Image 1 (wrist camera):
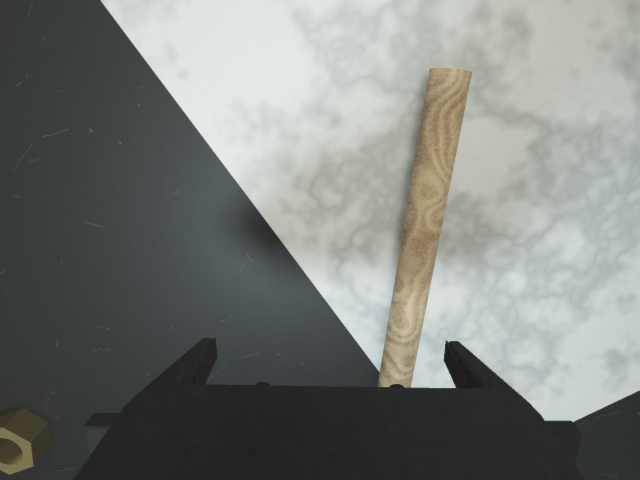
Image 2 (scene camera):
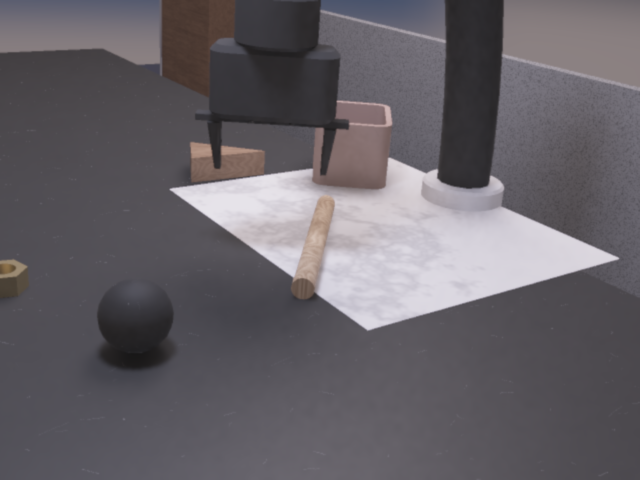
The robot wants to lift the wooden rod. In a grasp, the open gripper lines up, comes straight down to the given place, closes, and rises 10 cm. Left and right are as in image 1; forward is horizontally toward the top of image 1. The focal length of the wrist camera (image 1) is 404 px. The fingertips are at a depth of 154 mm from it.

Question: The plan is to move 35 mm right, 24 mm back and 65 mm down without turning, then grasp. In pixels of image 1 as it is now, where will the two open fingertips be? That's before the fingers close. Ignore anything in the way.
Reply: (314, 319) and (473, 321)

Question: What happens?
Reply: It's held firmly, and lifts cleanly.

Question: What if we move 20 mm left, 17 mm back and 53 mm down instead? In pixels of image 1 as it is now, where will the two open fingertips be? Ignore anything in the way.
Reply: (208, 318) and (375, 320)

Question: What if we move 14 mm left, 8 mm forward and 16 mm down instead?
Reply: (192, 308) and (402, 310)

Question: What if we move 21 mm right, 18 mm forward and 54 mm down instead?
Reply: (284, 255) and (460, 256)

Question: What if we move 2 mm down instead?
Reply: (218, 344) and (442, 346)

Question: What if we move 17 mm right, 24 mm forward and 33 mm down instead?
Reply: (270, 258) and (468, 260)

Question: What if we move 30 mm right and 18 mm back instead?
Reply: (295, 388) and (518, 391)

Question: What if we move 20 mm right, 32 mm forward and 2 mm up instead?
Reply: (263, 272) and (512, 274)
